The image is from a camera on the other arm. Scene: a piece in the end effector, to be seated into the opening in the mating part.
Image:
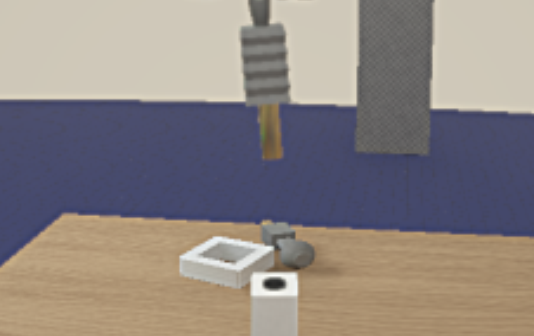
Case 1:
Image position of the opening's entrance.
(274, 283)
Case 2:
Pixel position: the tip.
(272, 156)
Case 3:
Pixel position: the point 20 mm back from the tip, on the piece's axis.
(264, 68)
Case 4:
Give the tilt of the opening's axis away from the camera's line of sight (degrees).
67 degrees
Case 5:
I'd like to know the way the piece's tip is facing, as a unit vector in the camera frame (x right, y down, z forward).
[0.08, 0.96, 0.27]
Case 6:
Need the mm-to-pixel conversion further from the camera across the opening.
1.8
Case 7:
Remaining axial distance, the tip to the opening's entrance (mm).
26.1 mm
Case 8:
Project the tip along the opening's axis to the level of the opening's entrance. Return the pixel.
(272, 263)
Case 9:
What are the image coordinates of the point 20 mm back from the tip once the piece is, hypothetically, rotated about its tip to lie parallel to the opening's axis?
(272, 68)
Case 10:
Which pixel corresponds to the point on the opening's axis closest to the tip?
(274, 170)
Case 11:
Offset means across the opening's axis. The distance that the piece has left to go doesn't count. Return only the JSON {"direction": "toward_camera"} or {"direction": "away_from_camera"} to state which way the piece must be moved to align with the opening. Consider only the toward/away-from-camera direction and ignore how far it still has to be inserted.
{"direction": "toward_camera"}
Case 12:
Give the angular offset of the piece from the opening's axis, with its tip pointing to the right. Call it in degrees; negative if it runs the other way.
+4
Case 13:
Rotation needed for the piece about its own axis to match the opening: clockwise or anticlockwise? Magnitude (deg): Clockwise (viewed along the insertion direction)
Can't tell exactly from this view: probably between 15 degrees clockwise and 20 degrees anticlockwise. I'd look again from closer, or from another side.
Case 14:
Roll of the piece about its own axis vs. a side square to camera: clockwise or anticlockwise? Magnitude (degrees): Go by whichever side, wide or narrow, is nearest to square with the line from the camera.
Hard to tell from this view: probably between 17 degrees clockwise and 17 degrees anticlockwise. A closer look or another angle would help.
